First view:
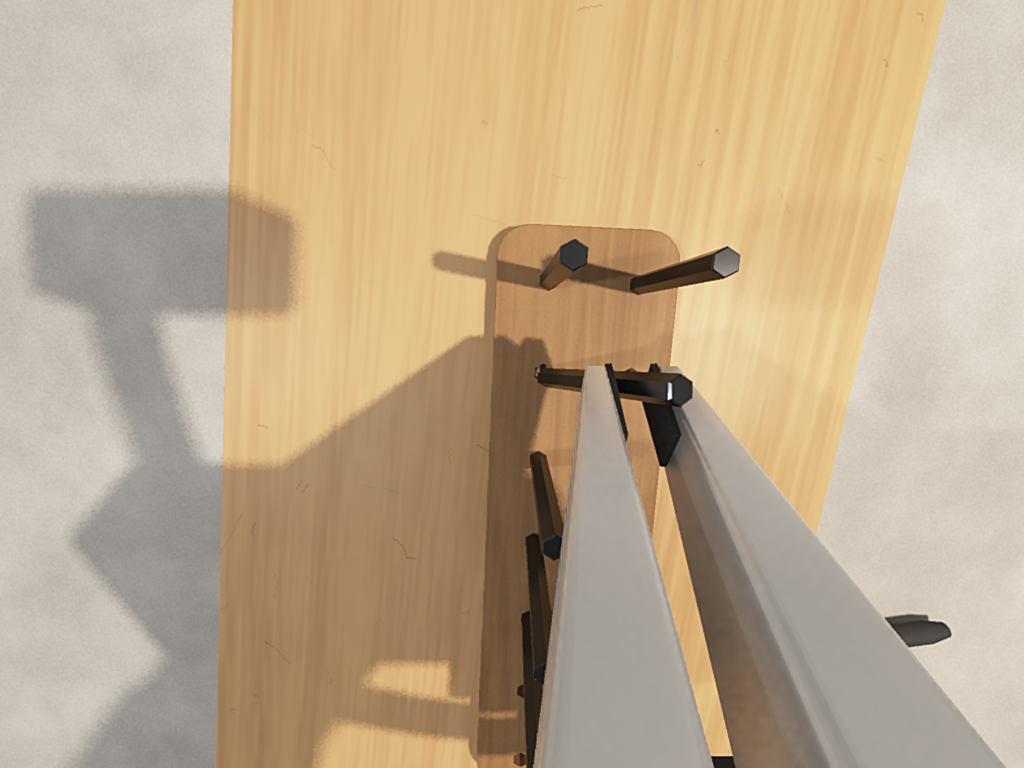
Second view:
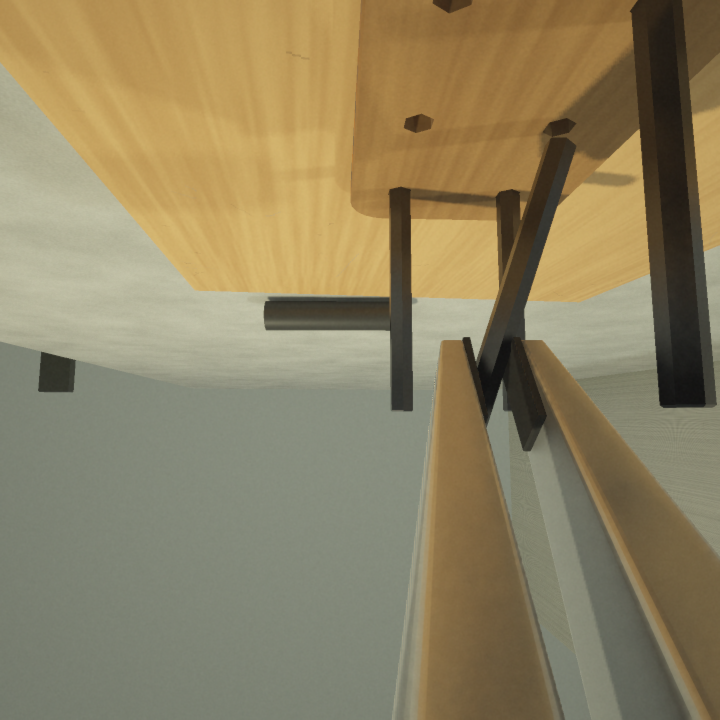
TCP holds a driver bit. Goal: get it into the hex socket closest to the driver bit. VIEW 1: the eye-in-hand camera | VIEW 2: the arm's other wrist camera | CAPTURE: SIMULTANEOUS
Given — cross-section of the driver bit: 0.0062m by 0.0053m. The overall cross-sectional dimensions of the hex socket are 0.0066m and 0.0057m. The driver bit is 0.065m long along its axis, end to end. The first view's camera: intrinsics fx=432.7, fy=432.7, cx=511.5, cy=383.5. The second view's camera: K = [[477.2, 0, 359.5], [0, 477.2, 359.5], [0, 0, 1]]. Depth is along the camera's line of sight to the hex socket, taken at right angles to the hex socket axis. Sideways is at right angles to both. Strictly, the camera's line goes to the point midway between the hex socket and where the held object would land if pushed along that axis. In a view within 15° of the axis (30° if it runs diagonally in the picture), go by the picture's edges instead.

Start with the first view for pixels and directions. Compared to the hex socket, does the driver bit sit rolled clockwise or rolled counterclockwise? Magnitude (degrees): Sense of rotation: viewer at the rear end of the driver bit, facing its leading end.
Counterclockwise, 3°
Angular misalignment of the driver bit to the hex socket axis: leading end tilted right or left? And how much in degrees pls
Left, 18°
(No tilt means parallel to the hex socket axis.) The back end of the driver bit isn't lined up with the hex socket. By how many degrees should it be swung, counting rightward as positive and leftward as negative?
-18°
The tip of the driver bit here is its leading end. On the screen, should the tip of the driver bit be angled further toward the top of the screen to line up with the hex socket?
Yes
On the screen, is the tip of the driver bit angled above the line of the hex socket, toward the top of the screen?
No
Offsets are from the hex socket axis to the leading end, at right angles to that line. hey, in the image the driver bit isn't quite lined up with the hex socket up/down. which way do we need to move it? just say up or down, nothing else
up
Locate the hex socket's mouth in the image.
(543, 373)
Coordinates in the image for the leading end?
(544, 377)
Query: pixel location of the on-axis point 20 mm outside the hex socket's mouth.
(548, 381)
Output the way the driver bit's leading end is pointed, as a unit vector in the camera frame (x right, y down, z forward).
[-0.31, -0.05, 0.95]
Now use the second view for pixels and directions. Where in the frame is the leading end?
(561, 143)
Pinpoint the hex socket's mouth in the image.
(559, 127)
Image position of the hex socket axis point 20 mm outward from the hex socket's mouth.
(564, 221)
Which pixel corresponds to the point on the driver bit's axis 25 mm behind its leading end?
(523, 260)
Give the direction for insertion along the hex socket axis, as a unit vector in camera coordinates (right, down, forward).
[0.00, -0.99, 0.12]
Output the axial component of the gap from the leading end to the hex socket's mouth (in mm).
4.1 mm
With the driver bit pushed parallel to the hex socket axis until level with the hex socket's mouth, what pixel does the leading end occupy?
(560, 125)
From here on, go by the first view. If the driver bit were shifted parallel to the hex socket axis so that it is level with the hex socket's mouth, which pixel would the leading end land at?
(543, 375)
